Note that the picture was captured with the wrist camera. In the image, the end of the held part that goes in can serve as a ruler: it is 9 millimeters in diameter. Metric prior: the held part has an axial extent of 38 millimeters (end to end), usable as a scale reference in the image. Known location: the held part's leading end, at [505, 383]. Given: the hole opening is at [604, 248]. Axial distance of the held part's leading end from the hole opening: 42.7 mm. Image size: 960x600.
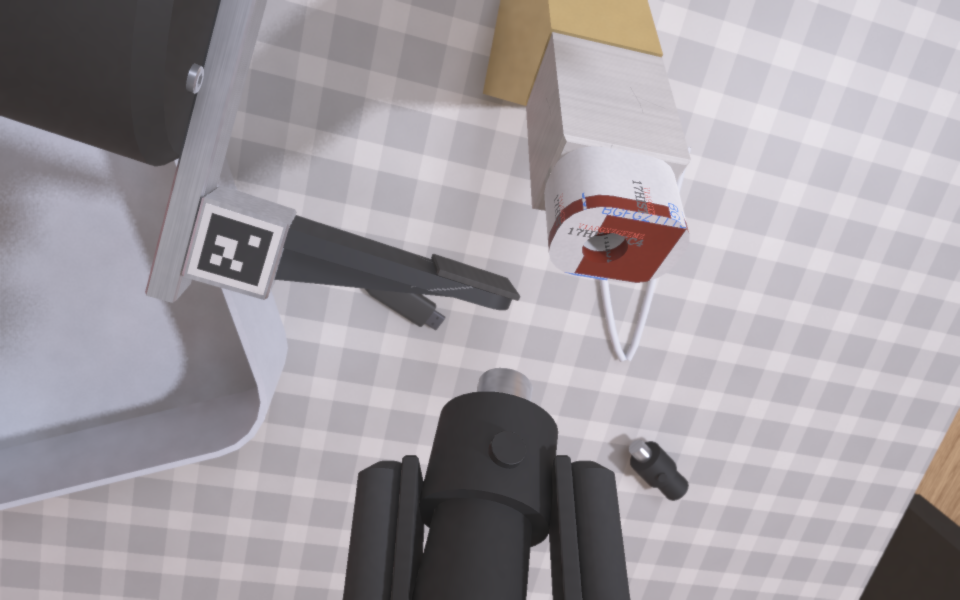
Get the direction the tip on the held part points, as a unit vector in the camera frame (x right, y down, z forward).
[0.16, -0.72, 0.68]
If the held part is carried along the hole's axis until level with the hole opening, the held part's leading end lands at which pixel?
[501, 199]
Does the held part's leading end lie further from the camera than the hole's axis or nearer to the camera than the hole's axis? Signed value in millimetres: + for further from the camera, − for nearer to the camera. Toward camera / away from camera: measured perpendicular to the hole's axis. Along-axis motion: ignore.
-18.4
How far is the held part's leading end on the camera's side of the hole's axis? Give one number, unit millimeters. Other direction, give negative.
18.4
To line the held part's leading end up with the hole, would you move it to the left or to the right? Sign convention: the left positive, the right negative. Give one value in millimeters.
-20.8
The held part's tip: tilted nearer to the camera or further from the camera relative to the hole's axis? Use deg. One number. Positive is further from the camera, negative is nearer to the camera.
8
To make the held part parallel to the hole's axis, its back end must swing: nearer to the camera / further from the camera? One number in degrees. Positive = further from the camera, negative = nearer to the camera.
8
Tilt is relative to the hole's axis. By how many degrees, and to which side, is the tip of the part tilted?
8° to the right
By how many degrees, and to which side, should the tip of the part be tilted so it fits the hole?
8° to the left
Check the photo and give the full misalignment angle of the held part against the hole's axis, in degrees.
11
